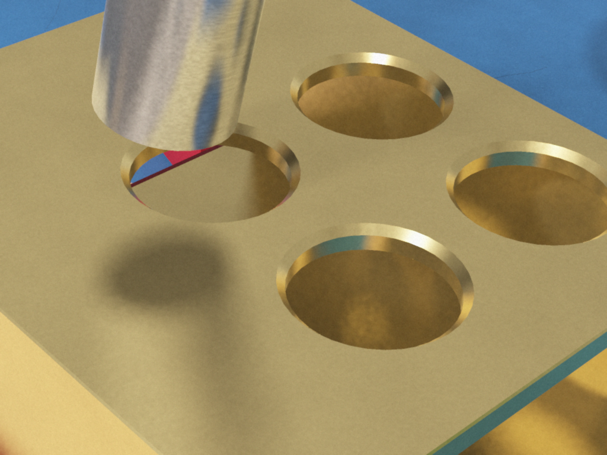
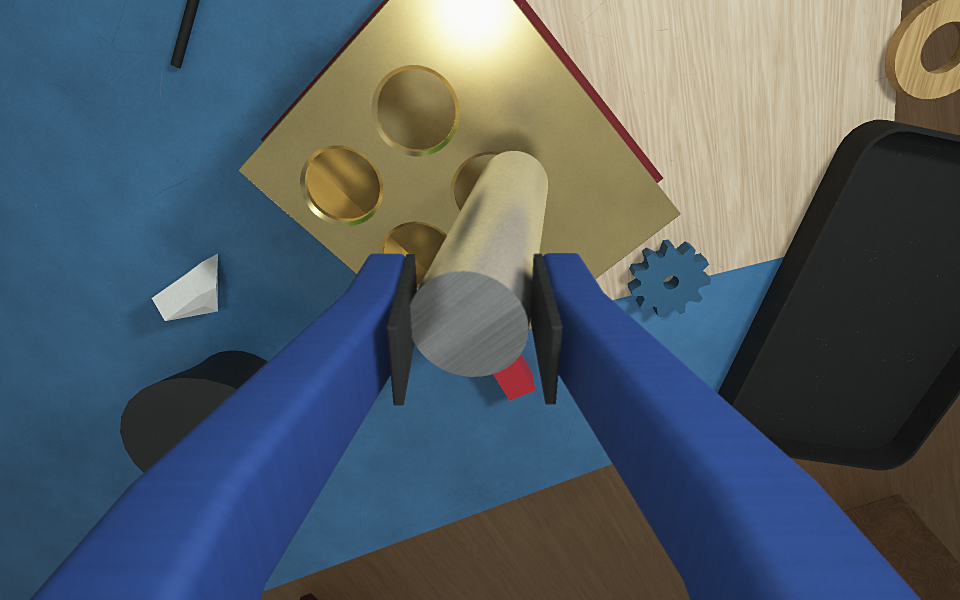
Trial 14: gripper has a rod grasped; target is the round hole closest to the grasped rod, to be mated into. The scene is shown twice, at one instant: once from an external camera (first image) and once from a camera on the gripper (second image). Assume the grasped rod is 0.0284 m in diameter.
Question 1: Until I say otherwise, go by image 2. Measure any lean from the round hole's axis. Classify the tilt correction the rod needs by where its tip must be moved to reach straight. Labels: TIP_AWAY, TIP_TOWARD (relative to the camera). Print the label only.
TIP_TOWARD

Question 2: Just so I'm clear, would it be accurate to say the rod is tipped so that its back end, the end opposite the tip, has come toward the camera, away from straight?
Yes

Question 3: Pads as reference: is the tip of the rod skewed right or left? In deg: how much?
right, 9.0°

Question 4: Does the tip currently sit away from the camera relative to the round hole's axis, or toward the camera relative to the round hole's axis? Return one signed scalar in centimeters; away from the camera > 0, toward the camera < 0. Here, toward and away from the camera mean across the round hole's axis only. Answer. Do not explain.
-0.78

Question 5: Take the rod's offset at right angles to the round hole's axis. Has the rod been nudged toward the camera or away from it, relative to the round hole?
Toward it

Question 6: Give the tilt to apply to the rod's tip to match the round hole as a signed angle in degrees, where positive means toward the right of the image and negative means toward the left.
-8.9°

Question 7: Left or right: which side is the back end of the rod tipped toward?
Left
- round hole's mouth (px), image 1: (211, 168)
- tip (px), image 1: (165, 107)
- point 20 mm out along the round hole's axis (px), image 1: (212, 86)
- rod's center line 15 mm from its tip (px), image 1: (177, 41)
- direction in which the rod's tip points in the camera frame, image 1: [-0.22, 0.78, 0.59]
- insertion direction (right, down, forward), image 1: [-0.06, 0.79, 0.60]
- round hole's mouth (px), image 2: (491, 192)
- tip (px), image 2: (513, 185)
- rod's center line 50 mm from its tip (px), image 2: (500, 227)
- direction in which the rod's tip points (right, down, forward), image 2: [0.15, -0.46, 0.87]
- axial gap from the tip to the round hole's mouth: 2.04 cm
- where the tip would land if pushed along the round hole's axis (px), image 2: (510, 172)
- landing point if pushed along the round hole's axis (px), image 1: (165, 193)
